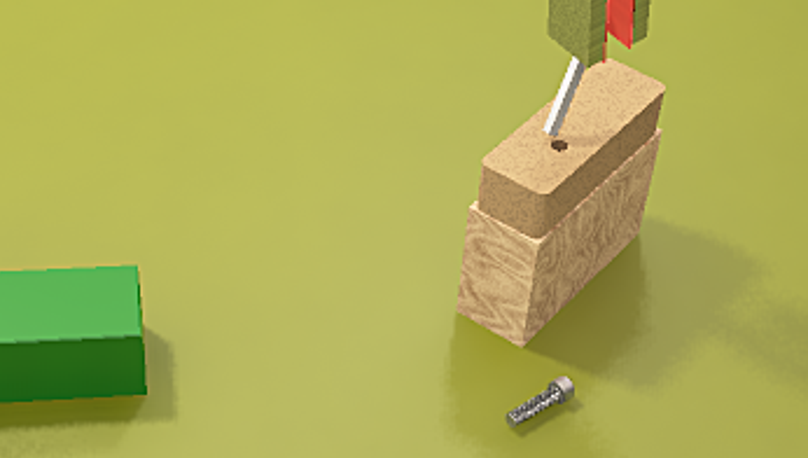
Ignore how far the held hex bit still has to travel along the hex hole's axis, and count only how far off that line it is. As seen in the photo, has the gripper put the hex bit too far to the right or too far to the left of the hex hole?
It has put it too far to the left.

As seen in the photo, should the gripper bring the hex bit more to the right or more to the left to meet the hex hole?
It should bring it more to the right.

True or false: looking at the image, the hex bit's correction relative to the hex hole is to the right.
True

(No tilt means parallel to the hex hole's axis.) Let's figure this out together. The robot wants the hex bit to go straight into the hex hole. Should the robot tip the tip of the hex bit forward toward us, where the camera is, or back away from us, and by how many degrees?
Back away from us, 24 degrees.

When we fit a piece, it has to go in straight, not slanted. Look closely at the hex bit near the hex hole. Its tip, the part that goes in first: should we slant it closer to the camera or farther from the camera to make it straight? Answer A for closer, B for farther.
B

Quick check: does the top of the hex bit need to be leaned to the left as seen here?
Yes.

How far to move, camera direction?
2.5 mm toward the camera.

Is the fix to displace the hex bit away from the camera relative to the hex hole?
No

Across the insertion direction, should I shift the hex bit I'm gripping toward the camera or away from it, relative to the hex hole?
I should shift it toward the camera.
